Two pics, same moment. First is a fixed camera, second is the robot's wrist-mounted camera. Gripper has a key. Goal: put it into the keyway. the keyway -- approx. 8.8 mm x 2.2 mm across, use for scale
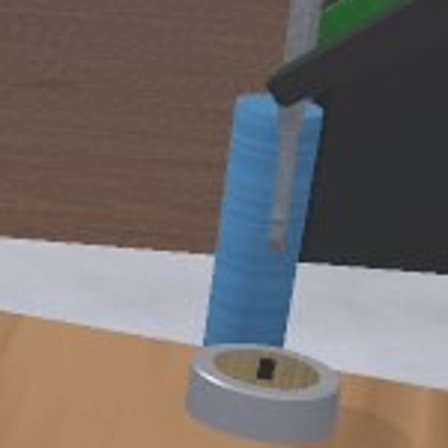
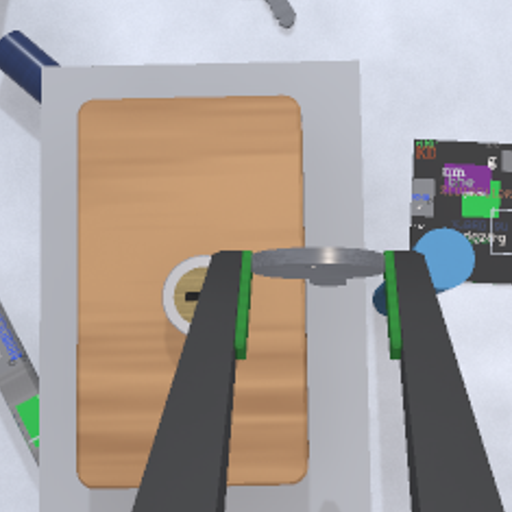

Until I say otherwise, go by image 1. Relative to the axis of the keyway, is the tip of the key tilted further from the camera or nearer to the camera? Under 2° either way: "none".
further
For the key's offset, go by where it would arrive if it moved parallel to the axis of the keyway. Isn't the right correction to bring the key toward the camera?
Yes
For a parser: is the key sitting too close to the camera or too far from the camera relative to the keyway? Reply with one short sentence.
It is too far from the camera.
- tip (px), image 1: (275, 250)
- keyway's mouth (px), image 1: (266, 369)
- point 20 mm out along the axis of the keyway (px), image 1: (287, 232)
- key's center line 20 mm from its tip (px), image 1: (291, 123)
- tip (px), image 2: (328, 282)
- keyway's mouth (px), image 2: (203, 296)
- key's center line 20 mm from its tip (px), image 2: (322, 272)
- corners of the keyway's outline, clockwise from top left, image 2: (185, 292), (221, 291), (221, 300), (185, 301)
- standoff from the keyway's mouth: 7.6 mm
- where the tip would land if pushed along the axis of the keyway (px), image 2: (327, 285)
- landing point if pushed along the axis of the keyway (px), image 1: (267, 298)
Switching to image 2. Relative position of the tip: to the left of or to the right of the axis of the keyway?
right
